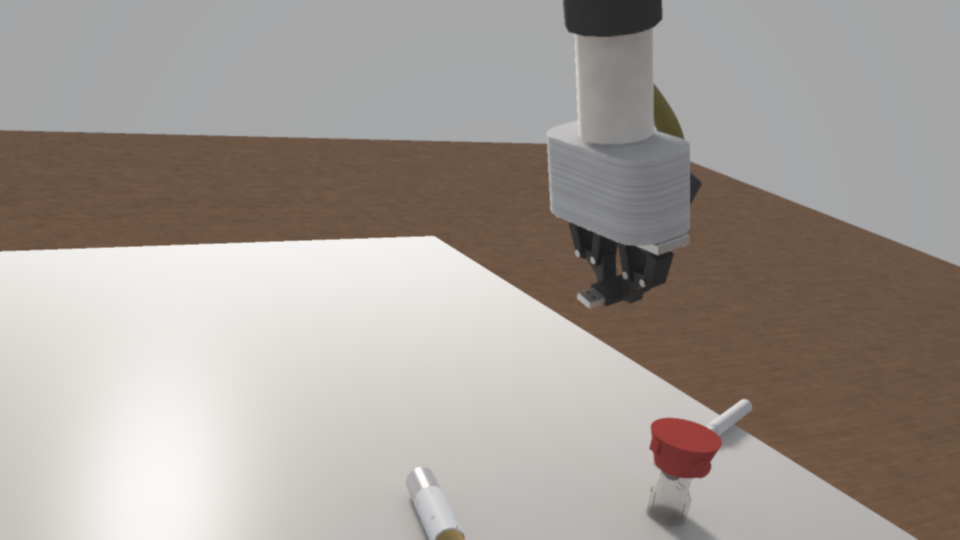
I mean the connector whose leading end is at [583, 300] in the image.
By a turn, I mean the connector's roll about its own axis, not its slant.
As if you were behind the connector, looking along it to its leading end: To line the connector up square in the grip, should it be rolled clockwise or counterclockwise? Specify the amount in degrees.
clockwise, 14 degrees
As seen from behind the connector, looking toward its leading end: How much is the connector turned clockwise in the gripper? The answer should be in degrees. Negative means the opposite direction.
-14
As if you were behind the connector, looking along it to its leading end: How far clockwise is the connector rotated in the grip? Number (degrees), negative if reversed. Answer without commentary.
-14
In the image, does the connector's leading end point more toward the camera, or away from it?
toward
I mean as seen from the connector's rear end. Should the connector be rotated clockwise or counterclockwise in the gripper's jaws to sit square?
clockwise
